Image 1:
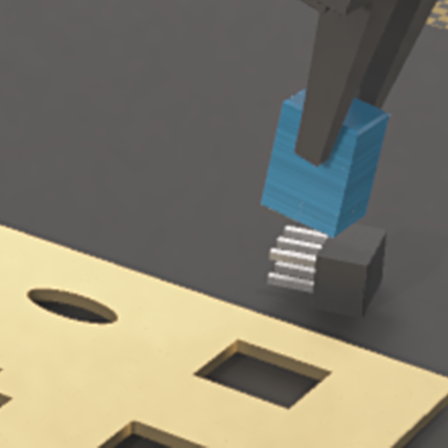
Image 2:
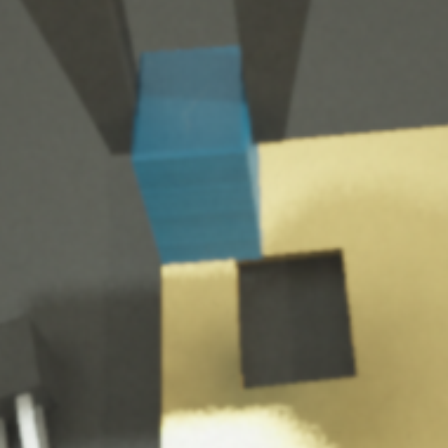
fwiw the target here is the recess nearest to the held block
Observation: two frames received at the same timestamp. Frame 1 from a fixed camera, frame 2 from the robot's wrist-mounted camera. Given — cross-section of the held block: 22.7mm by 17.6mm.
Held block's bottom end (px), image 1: (312, 211)
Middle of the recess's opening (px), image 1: (262, 373)
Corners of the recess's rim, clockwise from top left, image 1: (191, 374), (237, 338), (333, 372), (288, 409)
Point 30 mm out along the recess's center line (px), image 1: (270, 274)
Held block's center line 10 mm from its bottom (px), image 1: (320, 179)
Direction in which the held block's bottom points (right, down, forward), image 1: [-0.17, 0.90, 0.41]
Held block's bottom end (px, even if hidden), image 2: (214, 210)
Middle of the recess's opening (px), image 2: (294, 315)
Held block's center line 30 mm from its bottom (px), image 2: (192, 106)
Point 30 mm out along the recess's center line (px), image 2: (287, 260)
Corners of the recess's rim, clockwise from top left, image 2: (234, 257), (343, 247), (357, 377), (240, 389)
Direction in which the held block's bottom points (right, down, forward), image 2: [0.01, 0.67, 0.74]
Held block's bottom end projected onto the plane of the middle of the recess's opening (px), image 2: (236, 300)
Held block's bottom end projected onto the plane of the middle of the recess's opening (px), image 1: (299, 360)
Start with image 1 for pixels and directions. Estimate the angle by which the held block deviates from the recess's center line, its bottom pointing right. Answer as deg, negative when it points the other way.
-7
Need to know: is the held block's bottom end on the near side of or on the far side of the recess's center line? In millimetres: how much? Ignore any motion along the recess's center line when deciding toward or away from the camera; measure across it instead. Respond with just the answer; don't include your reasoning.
Far side, 9 mm
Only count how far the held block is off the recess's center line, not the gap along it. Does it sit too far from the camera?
Yes.
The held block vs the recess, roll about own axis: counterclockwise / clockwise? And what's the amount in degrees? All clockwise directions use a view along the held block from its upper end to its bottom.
Clockwise, 1°
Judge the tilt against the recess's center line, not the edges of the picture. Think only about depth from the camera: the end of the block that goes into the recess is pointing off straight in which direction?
Away from the camera
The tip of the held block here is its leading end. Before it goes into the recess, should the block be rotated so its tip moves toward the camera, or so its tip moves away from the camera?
It should be rotated so its tip moves toward the camera.
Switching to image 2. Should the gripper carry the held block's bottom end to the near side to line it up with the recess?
Yes
